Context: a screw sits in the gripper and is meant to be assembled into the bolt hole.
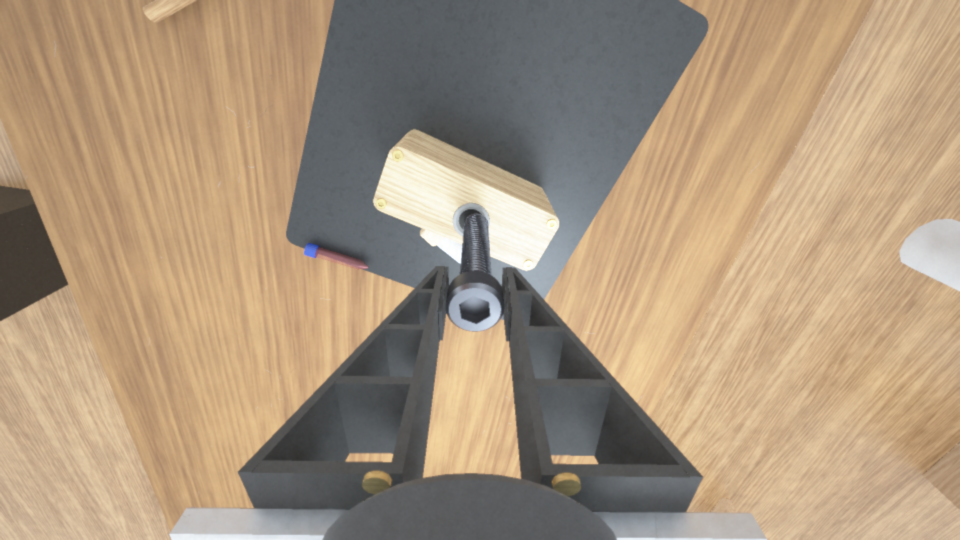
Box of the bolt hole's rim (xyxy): [458, 209, 483, 233]
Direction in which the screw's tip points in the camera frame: [0.00, -0.48, 0.88]
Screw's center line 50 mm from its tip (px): (475, 260)
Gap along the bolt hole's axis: 7.5 mm
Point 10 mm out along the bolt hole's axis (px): (470, 227)
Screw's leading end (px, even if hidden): (476, 224)
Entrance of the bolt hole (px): (471, 221)

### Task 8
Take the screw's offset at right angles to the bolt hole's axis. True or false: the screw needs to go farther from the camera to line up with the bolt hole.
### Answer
True

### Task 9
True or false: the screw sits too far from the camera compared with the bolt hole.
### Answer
False
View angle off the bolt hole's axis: 21°
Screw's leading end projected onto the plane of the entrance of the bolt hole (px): (476, 220)
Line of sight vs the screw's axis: 22°

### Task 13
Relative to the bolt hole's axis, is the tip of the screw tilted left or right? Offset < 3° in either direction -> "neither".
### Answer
neither
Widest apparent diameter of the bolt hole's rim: 25 px
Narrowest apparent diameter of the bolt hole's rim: 24 px
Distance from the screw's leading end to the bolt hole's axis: 3.5 mm
